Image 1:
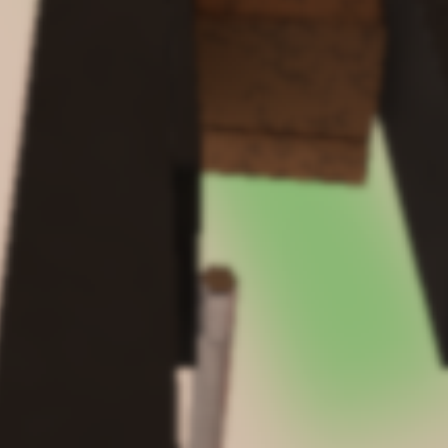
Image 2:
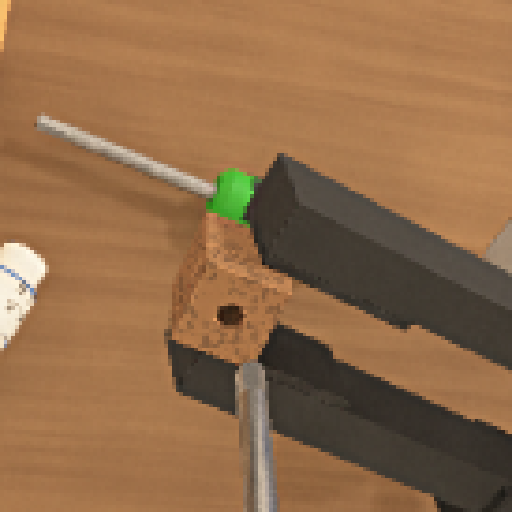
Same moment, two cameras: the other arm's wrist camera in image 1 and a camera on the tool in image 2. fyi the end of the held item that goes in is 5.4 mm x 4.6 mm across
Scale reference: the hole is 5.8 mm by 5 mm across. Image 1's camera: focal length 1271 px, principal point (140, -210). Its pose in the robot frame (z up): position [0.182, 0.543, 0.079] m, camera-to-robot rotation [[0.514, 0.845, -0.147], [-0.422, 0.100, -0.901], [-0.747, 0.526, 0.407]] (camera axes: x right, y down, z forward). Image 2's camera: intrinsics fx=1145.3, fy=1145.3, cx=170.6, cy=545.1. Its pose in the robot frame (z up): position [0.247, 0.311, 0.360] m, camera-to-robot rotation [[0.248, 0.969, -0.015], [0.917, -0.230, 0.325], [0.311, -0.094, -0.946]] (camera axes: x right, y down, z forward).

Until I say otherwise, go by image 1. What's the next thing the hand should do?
Move the held item 6.3 mm to the right. Then push it straight in.
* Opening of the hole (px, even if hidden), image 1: (278, 119)
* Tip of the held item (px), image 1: (218, 278)
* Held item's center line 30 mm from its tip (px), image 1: (208, 408)
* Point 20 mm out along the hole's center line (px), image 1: (271, 232)
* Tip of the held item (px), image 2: (250, 371)
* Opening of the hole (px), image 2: (230, 317)
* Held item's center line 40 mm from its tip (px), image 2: (260, 503)
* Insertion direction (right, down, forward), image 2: [0.01, -0.65, 0.76]
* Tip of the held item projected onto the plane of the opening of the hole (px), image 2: (244, 292)
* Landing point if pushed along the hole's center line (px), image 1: (223, 115)
